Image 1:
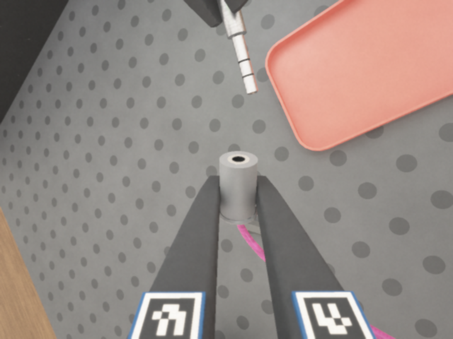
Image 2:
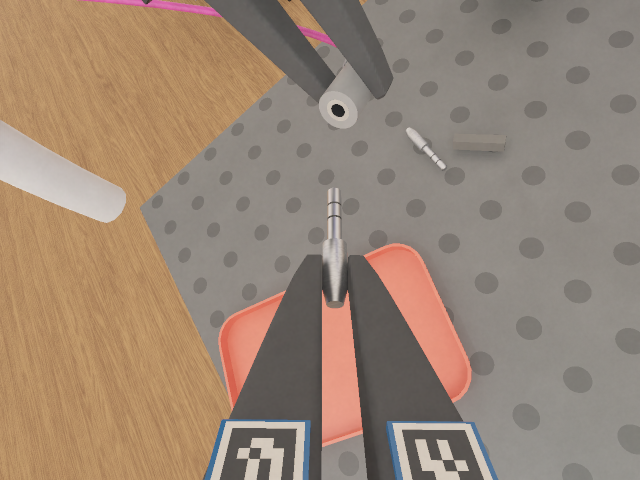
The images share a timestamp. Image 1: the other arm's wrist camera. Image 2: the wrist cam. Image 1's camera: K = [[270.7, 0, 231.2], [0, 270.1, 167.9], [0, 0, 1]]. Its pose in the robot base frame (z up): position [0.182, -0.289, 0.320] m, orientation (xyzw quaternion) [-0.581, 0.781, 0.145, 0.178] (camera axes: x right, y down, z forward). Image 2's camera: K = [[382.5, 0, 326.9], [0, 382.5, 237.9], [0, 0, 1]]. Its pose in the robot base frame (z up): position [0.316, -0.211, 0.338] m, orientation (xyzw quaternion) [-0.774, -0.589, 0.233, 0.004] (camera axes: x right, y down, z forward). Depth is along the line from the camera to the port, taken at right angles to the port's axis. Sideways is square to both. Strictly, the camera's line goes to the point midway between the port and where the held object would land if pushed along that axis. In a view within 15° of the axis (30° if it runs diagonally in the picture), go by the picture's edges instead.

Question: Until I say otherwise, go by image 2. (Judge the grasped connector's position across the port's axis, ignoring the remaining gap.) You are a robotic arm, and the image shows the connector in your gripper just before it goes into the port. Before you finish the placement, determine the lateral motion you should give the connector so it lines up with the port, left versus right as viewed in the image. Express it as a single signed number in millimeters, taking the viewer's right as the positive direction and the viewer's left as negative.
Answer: -18.0 mm

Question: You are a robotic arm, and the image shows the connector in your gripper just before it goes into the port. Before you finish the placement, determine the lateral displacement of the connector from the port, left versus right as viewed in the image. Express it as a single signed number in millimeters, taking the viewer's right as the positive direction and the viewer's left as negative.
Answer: +18.0 mm

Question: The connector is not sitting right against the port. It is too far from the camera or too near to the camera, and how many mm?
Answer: Too far from the camera, by 16.7 mm.

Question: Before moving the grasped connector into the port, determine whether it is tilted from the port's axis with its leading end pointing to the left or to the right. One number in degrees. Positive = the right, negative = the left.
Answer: -22

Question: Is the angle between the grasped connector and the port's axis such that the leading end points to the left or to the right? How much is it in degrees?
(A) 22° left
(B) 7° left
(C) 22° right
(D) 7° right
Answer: A
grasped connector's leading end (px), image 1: [252, 94]
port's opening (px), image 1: [238, 159]
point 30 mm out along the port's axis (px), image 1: [239, 99]
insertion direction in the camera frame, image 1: [0.00, 0.88, 0.47]
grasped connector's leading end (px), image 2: [334, 190]
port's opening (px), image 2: [338, 110]
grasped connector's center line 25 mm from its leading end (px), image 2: [334, 235]
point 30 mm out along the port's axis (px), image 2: [309, 151]
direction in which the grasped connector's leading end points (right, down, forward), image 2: [0.00, -0.82, 0.57]
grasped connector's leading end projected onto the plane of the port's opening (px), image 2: [355, 153]
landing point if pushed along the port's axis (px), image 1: [251, 141]

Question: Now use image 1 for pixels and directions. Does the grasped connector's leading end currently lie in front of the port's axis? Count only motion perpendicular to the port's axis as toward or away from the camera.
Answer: no

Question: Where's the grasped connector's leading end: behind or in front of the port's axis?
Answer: behind
